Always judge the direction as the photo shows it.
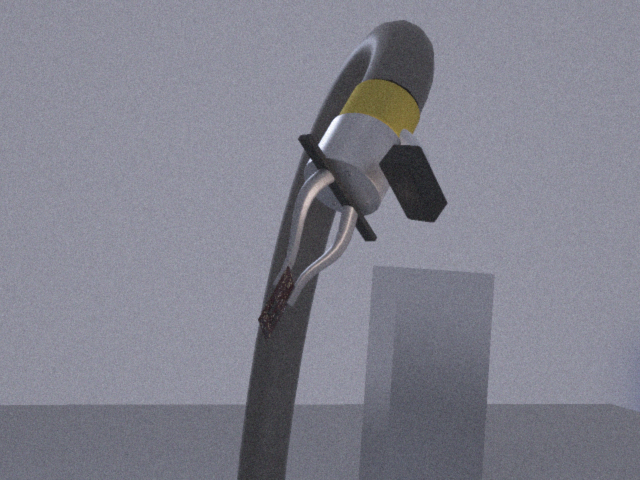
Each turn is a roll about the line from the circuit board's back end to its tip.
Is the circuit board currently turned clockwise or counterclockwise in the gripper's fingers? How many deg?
Clockwise, 24°
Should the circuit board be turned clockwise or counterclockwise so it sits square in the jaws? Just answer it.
Counterclockwise
